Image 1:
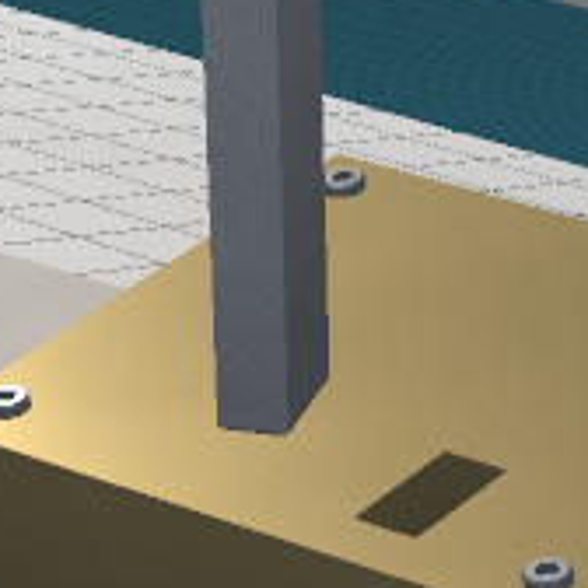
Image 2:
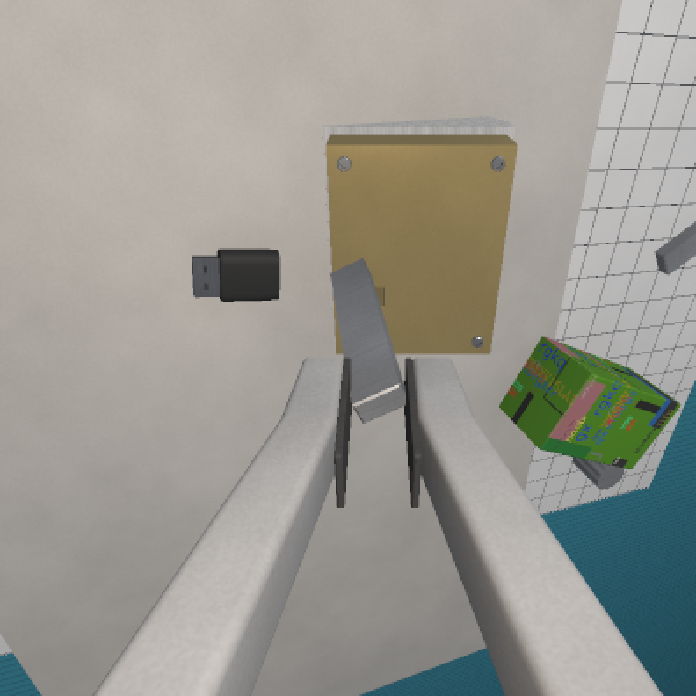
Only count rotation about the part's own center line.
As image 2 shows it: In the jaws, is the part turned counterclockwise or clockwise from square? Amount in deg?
24° counterclockwise

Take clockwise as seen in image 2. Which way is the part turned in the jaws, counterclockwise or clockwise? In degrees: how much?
24° counterclockwise
